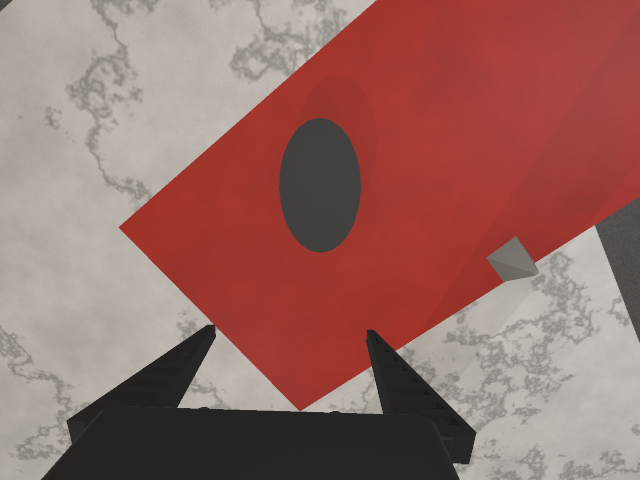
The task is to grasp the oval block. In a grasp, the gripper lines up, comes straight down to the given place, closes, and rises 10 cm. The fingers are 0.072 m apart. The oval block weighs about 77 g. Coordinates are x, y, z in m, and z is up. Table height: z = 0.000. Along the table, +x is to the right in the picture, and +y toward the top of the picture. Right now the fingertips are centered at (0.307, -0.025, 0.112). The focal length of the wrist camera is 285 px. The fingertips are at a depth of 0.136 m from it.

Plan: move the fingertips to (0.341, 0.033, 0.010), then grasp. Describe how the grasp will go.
A finger hits the oval block on the way in.

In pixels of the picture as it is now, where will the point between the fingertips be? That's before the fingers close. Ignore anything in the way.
(346, 189)

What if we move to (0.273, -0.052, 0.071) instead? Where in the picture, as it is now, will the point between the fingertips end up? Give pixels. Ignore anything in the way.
(246, 332)

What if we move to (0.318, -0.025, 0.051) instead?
(316, 281)

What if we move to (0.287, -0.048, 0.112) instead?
(252, 373)

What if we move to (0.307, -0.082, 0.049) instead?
(301, 351)

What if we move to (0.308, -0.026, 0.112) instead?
(294, 335)

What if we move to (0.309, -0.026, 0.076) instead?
(301, 300)

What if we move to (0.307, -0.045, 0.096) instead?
(295, 348)
